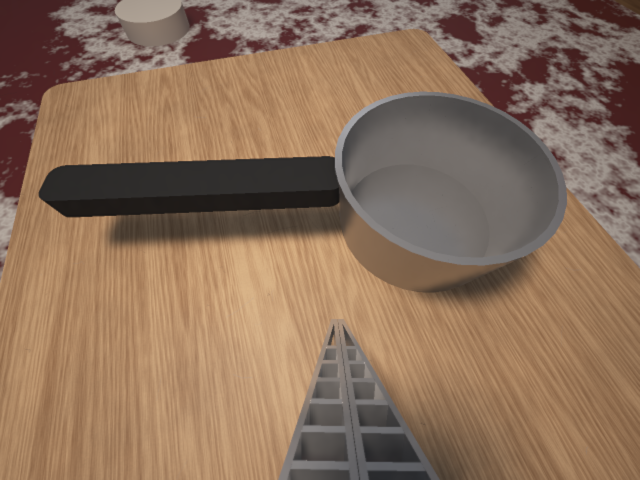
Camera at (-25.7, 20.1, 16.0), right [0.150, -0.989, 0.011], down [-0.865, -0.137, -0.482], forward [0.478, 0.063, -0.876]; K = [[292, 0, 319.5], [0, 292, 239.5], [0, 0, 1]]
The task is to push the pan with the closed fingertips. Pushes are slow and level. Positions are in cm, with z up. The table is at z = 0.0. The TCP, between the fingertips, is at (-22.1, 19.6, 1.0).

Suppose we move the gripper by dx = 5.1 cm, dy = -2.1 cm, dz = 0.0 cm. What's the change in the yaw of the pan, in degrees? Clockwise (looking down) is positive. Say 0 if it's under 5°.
0

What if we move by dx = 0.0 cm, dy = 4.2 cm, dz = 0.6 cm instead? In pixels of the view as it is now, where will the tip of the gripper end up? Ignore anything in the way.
(254, 307)
